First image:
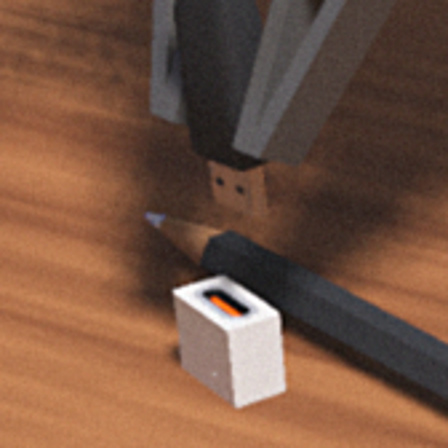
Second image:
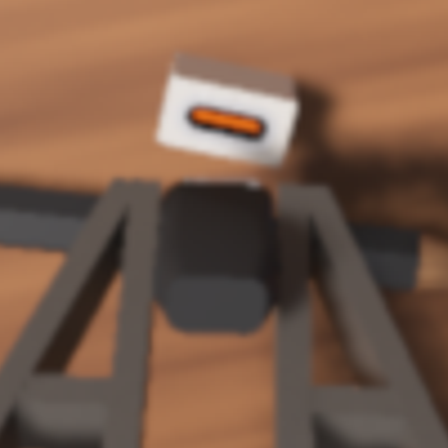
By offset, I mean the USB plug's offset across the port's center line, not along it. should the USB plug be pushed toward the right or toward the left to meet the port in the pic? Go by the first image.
toward the left
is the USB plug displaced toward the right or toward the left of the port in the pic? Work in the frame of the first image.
toward the right
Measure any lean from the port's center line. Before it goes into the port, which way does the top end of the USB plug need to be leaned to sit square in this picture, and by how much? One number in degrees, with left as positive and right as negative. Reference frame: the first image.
-2°
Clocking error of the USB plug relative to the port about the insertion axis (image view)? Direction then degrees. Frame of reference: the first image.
CCW 10 deg
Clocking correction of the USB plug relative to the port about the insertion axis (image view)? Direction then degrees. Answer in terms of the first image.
CW 10 deg
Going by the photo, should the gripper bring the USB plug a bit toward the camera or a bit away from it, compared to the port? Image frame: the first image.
A bit toward the camera, 1.7 mm.
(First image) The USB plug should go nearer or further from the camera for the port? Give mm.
Nearer, 1.7 mm.
